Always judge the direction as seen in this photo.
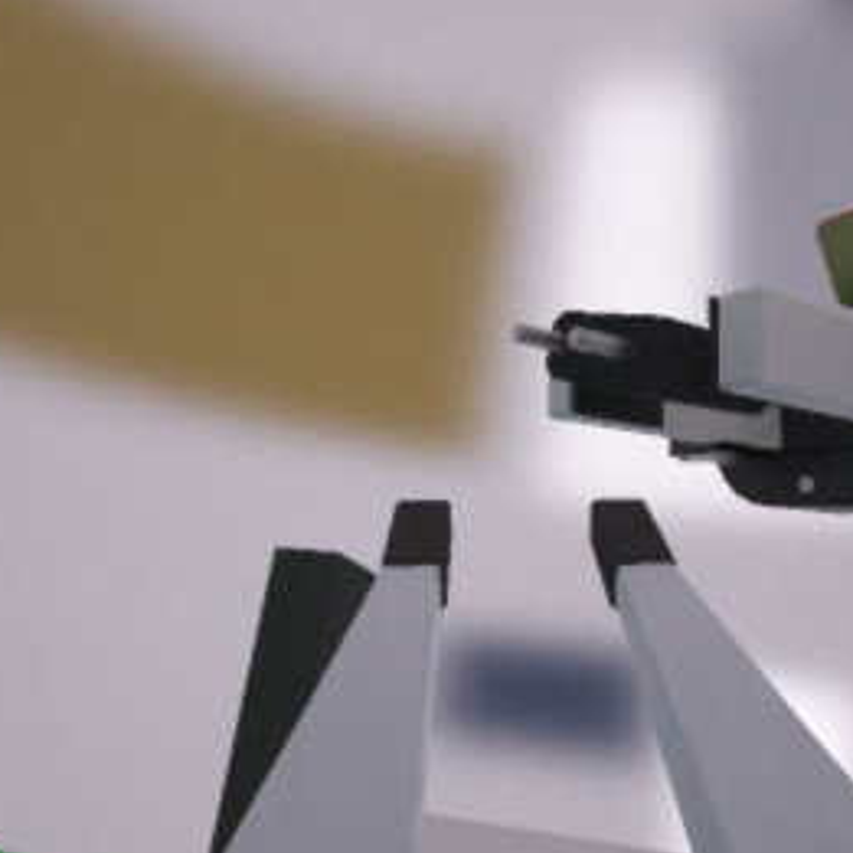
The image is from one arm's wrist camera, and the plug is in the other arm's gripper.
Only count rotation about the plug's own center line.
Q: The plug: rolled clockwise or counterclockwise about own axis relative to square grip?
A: clockwise

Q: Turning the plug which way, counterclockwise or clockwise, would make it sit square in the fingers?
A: counterclockwise
